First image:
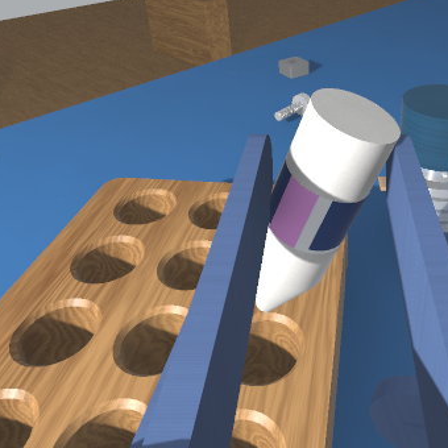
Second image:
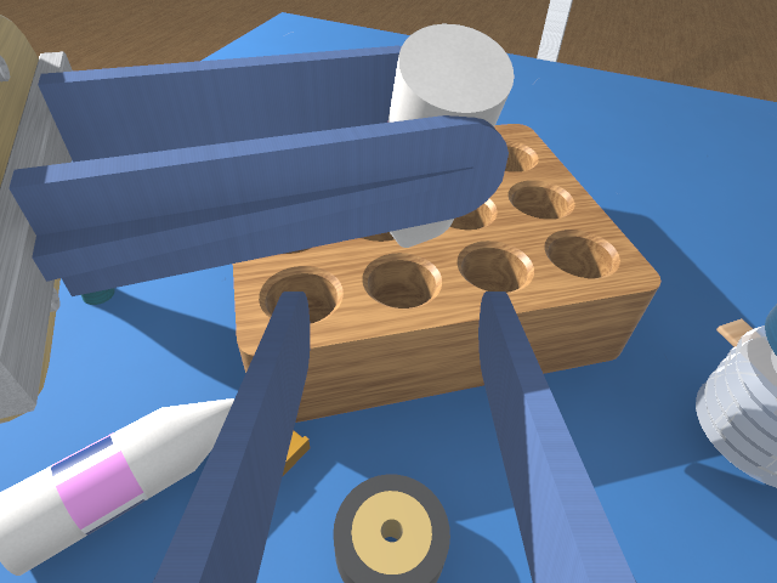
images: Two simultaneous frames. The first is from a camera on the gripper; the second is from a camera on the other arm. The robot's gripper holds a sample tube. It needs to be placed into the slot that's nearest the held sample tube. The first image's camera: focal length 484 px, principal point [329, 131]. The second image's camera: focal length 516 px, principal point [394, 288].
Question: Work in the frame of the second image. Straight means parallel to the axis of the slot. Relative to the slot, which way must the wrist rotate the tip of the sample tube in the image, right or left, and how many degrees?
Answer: Right, 6 degrees
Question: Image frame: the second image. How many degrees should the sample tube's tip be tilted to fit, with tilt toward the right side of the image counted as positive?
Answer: 6°
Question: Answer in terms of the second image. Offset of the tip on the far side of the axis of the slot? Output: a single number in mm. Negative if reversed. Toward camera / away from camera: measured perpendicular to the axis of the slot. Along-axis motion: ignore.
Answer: -2.5
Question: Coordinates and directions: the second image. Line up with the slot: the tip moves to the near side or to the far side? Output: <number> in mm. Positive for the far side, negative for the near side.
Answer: 2.5
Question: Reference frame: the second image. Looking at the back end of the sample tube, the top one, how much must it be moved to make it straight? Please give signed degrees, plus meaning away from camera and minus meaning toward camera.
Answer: +21°
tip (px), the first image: [265, 304]
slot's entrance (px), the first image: [262, 346]
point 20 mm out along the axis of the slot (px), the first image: [258, 304]
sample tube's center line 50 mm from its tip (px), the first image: [320, 188]
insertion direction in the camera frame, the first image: [0.00, 0.89, 0.46]
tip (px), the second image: [405, 239]
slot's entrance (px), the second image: [402, 279]
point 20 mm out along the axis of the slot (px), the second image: [405, 237]
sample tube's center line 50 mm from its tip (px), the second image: [433, 144]
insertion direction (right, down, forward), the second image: [-0.04, 0.70, 0.71]
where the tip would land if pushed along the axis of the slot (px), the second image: [402, 284]
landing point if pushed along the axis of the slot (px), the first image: [268, 348]
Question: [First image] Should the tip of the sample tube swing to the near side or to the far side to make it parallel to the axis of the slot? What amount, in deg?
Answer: near side, 7°
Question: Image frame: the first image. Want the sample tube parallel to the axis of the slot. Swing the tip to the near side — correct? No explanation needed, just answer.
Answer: yes
